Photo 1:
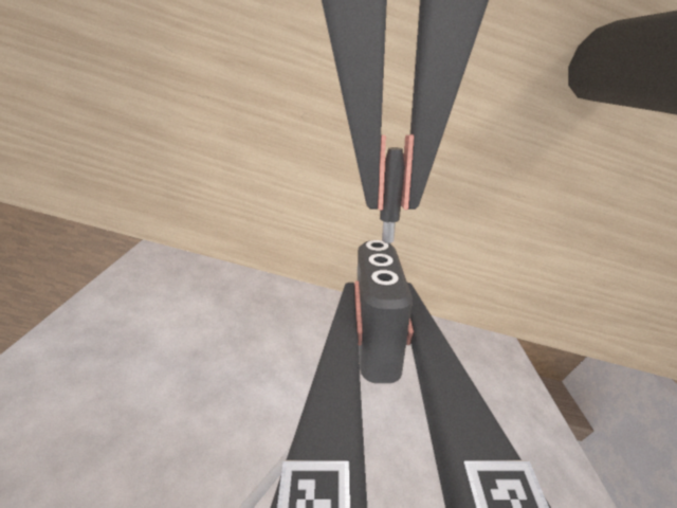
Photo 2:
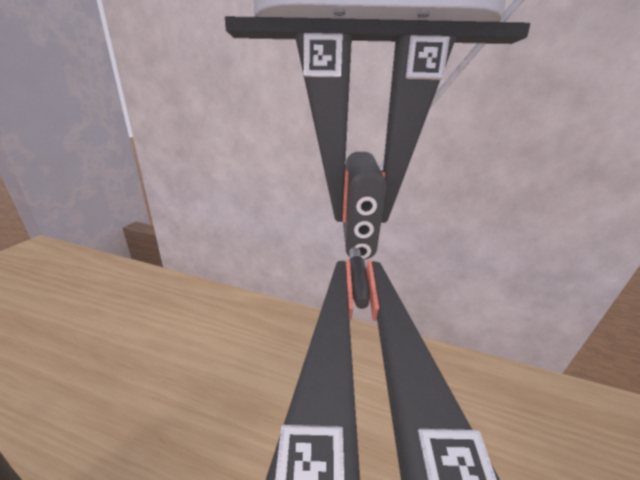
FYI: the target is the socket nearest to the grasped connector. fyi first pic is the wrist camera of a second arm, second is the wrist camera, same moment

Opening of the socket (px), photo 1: x=377, y=245
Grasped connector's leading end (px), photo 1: x=387, y=241
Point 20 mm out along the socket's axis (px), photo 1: x=380, y=203
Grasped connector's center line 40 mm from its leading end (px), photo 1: x=395, y=148
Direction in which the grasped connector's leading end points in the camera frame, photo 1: [0.00, 0.88, 0.48]
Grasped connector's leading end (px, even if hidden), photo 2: x=354, y=250
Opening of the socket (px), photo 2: x=361, y=251
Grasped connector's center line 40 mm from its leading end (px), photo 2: x=362, y=303
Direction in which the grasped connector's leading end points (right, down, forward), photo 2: [0.02, -0.52, 0.85]
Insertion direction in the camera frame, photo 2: [0.02, -0.52, 0.85]
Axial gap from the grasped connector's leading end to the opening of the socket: 0.0027 m
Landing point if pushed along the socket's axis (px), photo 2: x=354, y=248
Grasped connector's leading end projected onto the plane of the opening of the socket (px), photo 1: x=387, y=247

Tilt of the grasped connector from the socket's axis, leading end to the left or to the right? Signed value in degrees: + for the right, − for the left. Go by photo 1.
0.0

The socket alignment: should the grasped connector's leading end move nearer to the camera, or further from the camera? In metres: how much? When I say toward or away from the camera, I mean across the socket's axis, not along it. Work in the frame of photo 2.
Further, 0.0029 m

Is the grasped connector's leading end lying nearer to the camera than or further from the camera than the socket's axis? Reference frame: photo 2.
Nearer
